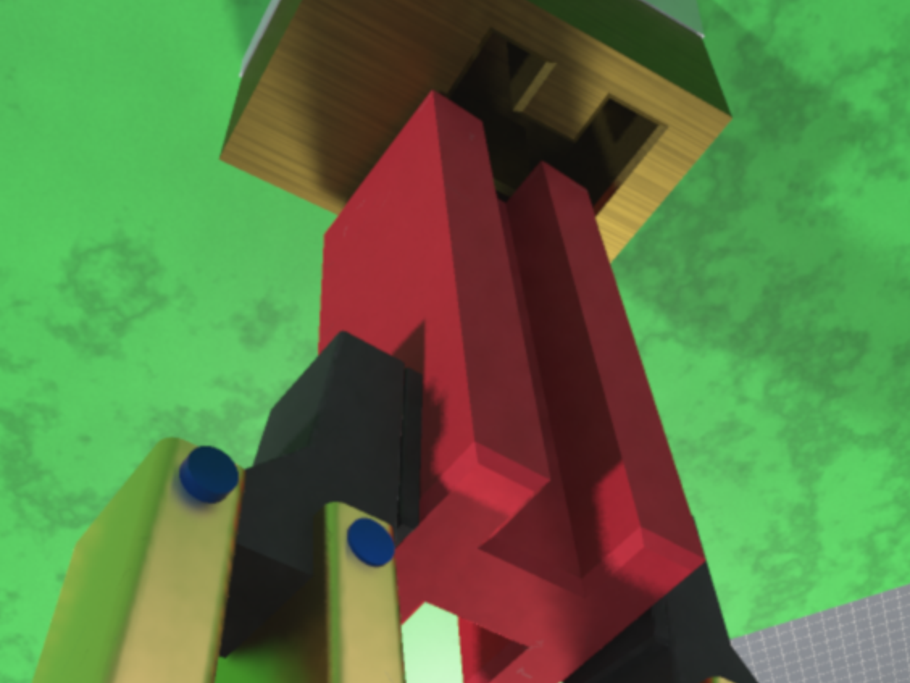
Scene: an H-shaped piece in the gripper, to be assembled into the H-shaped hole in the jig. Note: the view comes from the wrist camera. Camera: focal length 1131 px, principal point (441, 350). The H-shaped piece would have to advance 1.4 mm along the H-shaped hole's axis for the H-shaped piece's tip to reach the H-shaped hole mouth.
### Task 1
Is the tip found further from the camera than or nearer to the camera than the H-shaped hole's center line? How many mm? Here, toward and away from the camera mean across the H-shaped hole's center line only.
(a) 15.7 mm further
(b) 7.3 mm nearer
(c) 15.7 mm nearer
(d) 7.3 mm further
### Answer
d
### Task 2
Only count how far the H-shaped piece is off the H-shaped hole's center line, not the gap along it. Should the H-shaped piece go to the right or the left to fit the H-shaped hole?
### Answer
It should go to the right.
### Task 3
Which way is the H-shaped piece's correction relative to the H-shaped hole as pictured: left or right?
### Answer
Right
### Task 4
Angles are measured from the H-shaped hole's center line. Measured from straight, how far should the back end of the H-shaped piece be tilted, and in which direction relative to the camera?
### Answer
4°, away from the camera
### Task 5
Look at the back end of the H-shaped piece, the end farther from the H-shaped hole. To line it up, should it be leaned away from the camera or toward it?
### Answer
Away
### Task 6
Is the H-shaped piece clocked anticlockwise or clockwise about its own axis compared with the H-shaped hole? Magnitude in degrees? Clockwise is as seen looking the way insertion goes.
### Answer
Clockwise, 6°
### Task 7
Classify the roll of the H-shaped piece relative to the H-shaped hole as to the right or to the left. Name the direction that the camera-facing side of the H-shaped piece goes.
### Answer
Right
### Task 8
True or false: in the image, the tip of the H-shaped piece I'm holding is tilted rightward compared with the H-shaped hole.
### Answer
False
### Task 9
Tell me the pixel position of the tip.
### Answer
(453, 208)
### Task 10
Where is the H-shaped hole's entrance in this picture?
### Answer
(523, 159)
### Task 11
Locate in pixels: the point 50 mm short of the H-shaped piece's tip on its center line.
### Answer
(480, 412)
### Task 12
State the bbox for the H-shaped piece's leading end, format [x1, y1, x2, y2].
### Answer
[336, 107, 572, 298]
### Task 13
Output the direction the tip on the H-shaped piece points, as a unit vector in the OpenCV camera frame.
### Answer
[-0.06, -0.60, 0.80]
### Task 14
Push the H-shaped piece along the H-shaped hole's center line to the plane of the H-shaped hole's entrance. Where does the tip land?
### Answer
(453, 203)
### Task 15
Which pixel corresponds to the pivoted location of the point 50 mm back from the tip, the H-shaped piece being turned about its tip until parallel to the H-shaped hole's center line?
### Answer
(457, 434)
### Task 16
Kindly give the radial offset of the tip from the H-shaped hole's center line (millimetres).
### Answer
13.5 mm
